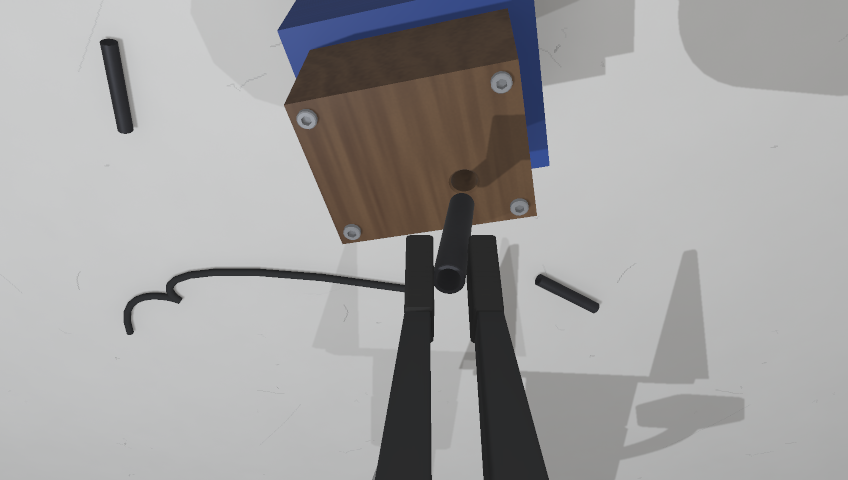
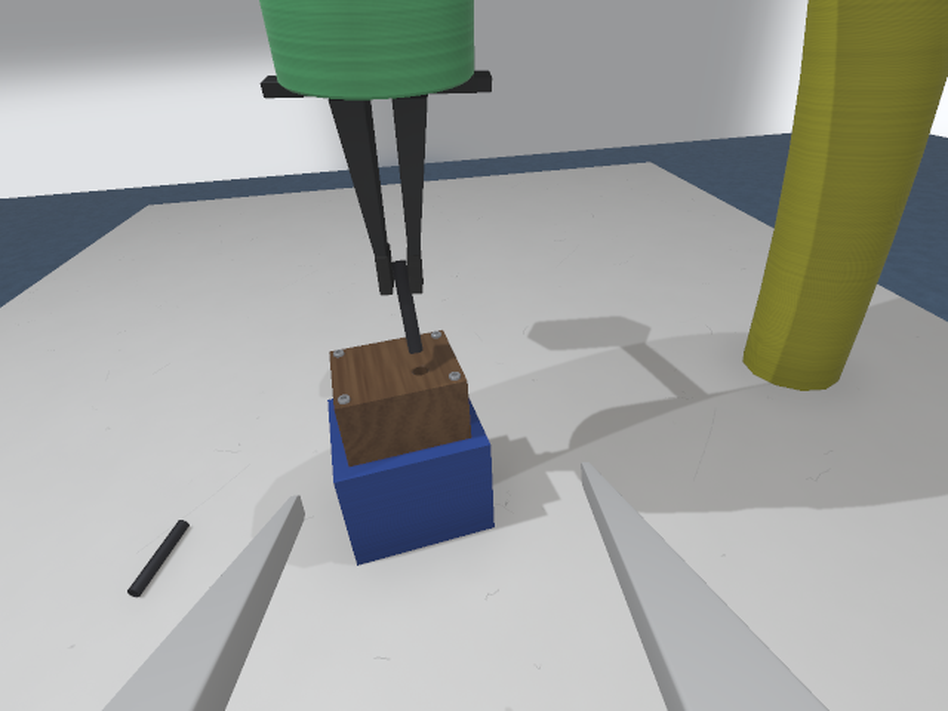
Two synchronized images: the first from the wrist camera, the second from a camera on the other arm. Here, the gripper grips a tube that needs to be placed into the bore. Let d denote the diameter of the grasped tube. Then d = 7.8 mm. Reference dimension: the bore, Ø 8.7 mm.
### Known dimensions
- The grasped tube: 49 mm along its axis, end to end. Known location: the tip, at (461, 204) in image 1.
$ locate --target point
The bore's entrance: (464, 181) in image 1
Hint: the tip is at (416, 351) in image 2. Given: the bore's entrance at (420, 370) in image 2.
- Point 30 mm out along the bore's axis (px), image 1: (465, 242)
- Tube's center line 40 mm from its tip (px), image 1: (451, 262)
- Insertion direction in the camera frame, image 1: [0.04, -0.66, 0.75]
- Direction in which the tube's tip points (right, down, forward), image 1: [0.12, -0.41, 0.90]
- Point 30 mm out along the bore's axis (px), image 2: (414, 323)
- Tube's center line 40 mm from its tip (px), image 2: (401, 278)
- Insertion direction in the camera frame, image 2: [0.06, 0.84, 0.54]
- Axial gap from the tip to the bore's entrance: 12.4 mm
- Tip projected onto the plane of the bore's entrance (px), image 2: (418, 370)
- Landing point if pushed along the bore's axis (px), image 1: (461, 181)

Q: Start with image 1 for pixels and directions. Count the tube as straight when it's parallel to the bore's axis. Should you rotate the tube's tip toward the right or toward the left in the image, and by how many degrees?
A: Toward the left, 3.9°

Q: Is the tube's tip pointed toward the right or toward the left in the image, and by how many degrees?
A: Toward the right, 3.9°

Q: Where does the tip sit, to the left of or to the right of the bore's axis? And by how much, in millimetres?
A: Left, 0.9 mm

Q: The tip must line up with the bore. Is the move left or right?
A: Right

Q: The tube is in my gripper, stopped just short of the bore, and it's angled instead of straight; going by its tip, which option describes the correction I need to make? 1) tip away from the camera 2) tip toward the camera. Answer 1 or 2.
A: 2

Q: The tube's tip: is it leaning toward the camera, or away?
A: away

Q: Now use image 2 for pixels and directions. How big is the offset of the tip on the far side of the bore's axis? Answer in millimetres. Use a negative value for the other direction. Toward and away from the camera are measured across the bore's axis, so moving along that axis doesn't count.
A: 0.2

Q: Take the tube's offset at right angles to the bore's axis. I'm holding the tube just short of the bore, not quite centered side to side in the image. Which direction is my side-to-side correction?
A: Rightward.

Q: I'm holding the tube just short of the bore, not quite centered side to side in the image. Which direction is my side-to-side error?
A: Leftward.
